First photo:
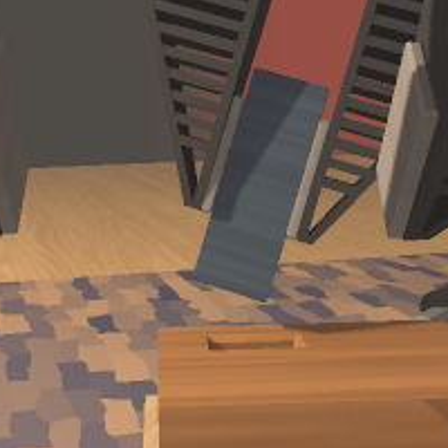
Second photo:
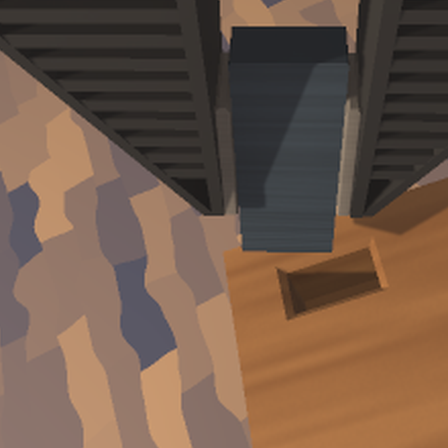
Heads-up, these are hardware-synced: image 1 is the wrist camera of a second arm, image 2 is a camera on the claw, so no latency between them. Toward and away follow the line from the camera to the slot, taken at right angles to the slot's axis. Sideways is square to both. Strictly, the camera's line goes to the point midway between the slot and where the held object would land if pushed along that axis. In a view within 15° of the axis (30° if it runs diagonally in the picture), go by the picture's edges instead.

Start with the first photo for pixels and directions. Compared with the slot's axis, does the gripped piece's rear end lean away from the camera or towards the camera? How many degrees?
Away, 2 degrees
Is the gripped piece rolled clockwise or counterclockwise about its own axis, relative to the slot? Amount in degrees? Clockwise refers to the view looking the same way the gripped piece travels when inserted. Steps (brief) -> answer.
Across its leading end, its midline runs from x=194, y=276 to x=267, y=300
Matched to the slot, that would run from x=194, y=278 to x=266, y=299
So it's rolled about 11° clockwise
Final answer: Clockwise, 11 degrees
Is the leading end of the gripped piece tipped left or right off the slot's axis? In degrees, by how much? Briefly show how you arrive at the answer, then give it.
Leading end at x=230, y=288
30 mm back along its center line: x=274, y=141
If it were straight, that would be at x=226, y=135
The difference has a component of 47.1 px right
At about 5.16 px/mm, that's 47.1 / 5.16 = 9.1 mm
Its rear end leans asin(9.1 / 30) = 18° that way, so its leading end points left
Final answer: Left, 18 degrees
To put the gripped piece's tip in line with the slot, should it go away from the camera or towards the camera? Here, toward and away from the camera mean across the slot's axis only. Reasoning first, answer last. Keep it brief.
The first photo: leading end at x=230, y=288, slot at x=255, y=341
The second photo: leading end at x=287, y=234, slot at x=330, y=277
Let g be the gap along the axis, d the offset away from the first photo's camera, and s the offset to the right in the first photo
s ≈ -4.5 mm
In the first photo it looks 10.0 mm out along the axis: 0.96 g + 0.27 d = 10.0
In the second photo it looks 9.7 mm out along the axis: 0.49 g + 0.82 d - 0.29 s = 9.7
Solving: g = 9.1 mm, d = 4.8 mm
Final answer: Towards
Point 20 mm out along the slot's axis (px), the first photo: x=252, y=236
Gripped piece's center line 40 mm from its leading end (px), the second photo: x=288, y=59
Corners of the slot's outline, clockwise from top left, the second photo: x=283, y=270, x=367, y=243, x=379, y=284, x=292, y=311
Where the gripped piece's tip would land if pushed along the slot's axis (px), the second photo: x=302, y=258
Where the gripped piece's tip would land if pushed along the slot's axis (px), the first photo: x=231, y=334
